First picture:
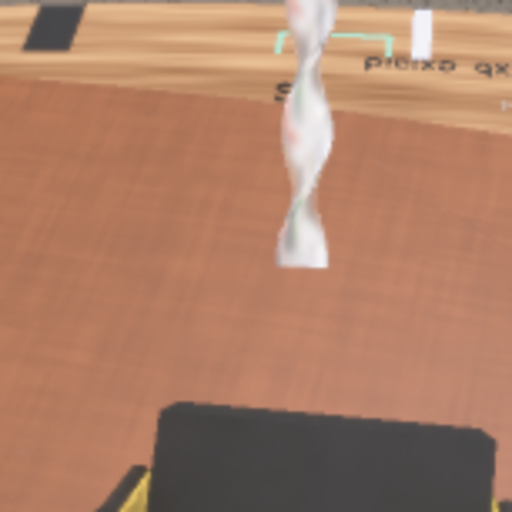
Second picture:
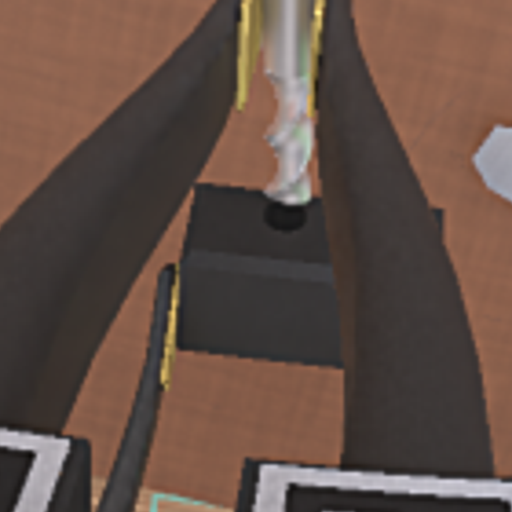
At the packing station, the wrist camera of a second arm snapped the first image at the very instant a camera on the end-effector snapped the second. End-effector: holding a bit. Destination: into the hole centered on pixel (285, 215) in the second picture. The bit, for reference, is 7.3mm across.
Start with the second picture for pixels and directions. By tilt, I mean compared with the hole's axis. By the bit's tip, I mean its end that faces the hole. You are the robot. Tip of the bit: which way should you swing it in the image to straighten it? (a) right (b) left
b

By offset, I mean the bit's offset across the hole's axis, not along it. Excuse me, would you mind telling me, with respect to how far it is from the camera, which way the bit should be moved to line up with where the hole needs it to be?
Farther from the camera

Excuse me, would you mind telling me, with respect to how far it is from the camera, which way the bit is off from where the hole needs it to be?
Too near the camera

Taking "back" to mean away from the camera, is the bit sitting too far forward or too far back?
too far forward

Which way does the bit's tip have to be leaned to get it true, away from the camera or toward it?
Toward

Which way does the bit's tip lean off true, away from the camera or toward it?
Away

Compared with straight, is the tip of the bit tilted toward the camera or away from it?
The tip is tilted 20° away from the camera.
